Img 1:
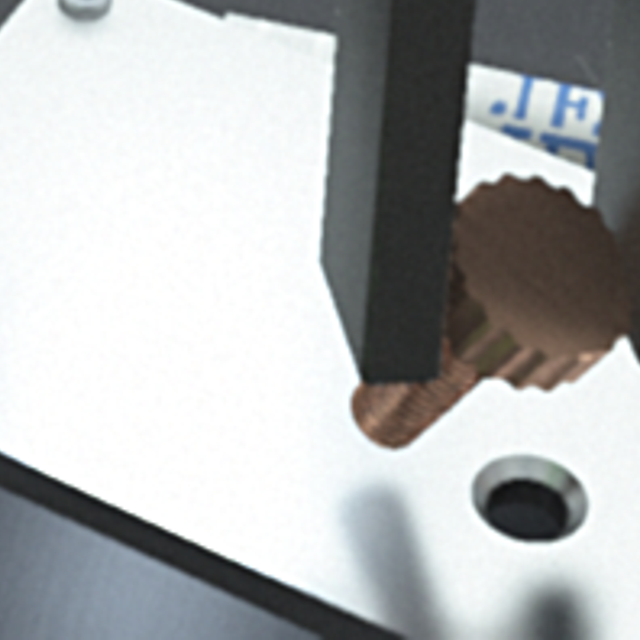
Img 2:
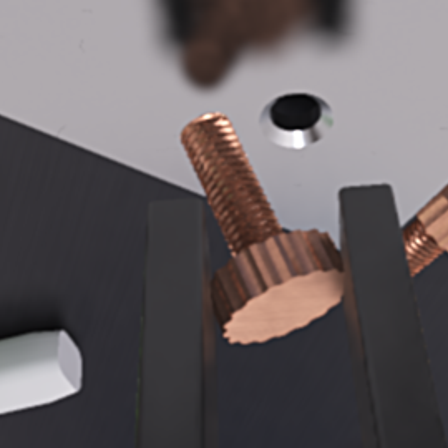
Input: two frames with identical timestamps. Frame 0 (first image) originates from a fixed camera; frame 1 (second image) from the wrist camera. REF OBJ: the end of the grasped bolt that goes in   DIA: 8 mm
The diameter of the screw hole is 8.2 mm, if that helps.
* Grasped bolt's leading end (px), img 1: x=383, y=415
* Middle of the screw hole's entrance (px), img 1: x=529, y=498
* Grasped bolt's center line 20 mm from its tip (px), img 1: x=486, y=320
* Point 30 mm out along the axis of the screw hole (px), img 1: x=572, y=280
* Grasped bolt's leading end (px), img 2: x=203, y=128
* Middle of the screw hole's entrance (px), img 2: x=296, y=120
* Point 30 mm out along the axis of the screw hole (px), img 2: x=312, y=271
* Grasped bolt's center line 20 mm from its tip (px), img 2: x=257, y=241
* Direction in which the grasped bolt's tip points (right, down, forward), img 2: [-0.42, -0.83, 0.37]
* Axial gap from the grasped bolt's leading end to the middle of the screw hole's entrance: 6.4 mm
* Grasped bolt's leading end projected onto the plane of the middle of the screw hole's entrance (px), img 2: x=203, y=98
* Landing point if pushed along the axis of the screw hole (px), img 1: x=376, y=460

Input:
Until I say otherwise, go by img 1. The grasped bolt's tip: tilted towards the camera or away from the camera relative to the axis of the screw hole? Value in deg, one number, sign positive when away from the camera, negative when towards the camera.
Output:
+8.4

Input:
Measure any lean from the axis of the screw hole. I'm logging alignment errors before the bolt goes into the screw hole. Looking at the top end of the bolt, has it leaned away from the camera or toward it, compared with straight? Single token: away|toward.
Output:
toward

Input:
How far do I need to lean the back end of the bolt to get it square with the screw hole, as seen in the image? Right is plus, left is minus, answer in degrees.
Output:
-23.5°

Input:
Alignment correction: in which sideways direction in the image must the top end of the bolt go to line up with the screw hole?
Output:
Left

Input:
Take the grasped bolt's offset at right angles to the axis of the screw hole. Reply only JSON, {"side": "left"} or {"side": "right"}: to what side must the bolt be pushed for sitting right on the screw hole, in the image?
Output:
{"side": "right"}

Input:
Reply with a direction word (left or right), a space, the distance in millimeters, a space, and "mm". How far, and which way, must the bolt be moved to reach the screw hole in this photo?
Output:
right 15.0 mm

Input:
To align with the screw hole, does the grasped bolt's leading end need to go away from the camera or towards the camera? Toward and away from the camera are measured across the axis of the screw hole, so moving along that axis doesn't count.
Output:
Towards

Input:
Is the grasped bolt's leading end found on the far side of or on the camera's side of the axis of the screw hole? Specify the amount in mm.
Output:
1.0 mm to the far side

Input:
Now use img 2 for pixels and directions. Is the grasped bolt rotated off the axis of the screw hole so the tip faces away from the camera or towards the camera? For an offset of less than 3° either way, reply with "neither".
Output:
Towards
